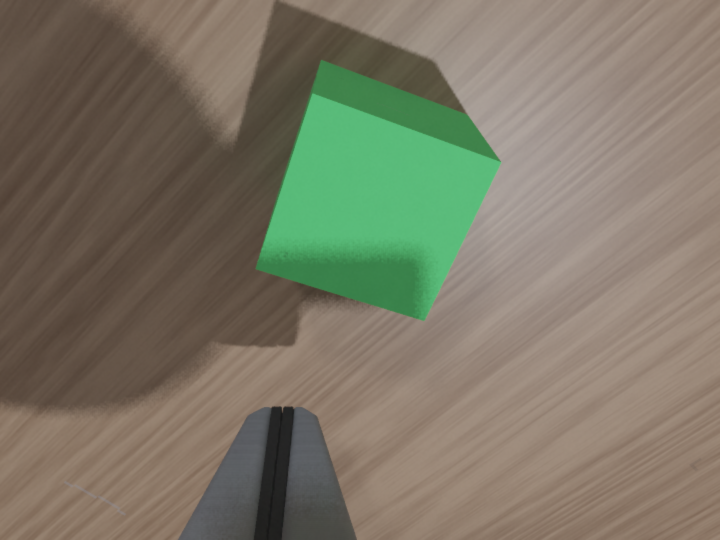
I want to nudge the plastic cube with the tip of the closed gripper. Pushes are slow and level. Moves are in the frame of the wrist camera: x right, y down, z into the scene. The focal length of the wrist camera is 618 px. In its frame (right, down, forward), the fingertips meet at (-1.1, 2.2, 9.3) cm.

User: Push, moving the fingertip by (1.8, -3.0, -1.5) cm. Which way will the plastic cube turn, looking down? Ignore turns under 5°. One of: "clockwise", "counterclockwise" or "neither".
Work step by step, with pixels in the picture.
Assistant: The push goes from (283, 416) to (409, 208).
In the picture, it goes mostly up.
The center of mass is at (370, 185). Projected to the push's height, it's at (371, 197).
The push's line passes right of the center of mass.
Pushing up, right of the center of mass, turns it counterclockwise.
Answer: counterclockwise
